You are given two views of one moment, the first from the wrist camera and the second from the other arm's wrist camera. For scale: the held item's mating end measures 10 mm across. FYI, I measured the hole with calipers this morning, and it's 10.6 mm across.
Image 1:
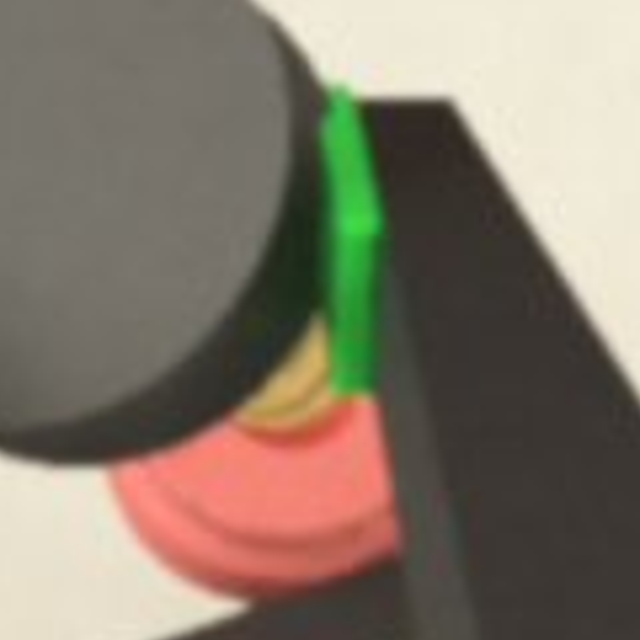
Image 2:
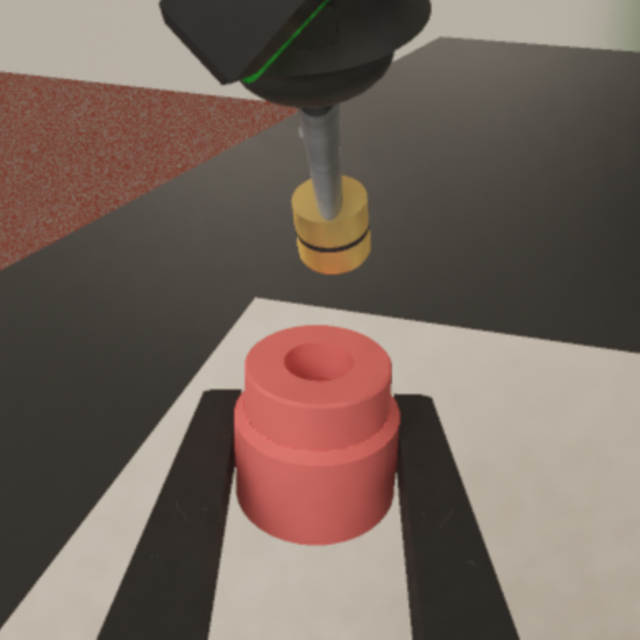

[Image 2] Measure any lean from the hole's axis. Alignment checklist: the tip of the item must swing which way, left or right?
left

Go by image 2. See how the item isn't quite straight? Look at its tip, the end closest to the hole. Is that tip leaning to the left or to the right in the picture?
Right

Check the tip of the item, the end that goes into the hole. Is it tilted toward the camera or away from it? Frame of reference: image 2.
Away from it

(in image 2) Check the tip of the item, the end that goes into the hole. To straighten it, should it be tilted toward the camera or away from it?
Toward the camera

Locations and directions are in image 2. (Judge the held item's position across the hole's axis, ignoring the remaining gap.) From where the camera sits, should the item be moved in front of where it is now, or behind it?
behind

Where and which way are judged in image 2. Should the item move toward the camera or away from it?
away

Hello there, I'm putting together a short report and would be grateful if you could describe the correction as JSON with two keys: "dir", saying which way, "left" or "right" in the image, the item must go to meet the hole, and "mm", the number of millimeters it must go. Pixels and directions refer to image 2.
{"dir": "left", "mm": 1.9}
